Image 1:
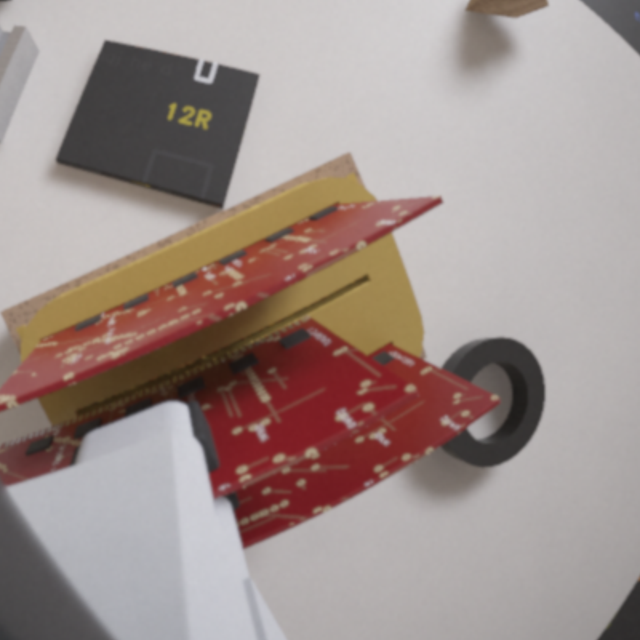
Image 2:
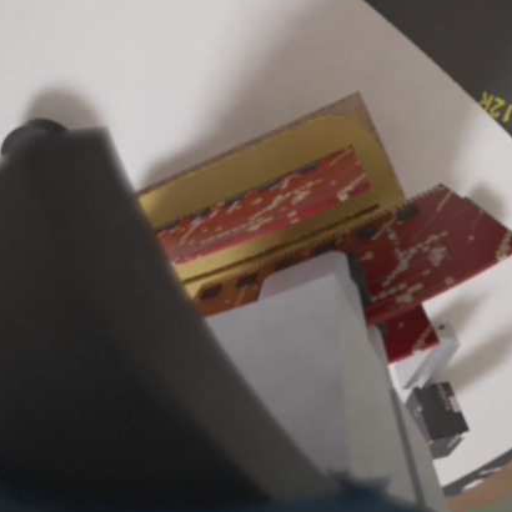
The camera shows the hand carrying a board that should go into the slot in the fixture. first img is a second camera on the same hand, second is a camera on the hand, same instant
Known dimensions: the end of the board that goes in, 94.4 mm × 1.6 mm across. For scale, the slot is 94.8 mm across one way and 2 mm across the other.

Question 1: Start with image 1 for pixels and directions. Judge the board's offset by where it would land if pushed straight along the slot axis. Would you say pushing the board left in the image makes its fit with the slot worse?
Yes
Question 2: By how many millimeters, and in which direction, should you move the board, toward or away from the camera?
2.7 mm toward the camera
